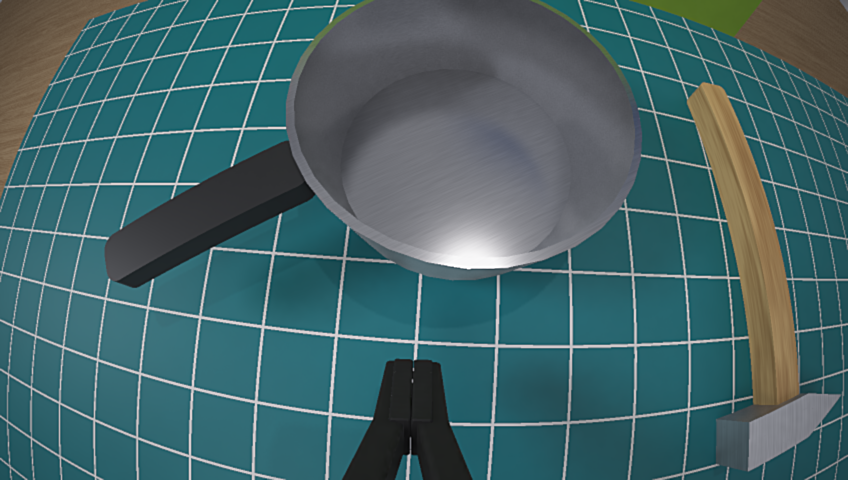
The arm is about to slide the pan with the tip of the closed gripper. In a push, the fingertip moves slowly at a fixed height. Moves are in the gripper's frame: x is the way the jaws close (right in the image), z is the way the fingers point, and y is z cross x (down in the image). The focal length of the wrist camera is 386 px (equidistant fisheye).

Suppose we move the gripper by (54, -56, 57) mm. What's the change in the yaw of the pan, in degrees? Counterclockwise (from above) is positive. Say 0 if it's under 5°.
28

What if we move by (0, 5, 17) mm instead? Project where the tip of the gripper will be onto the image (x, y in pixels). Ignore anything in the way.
(414, 355)

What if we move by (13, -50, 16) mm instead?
(458, 232)
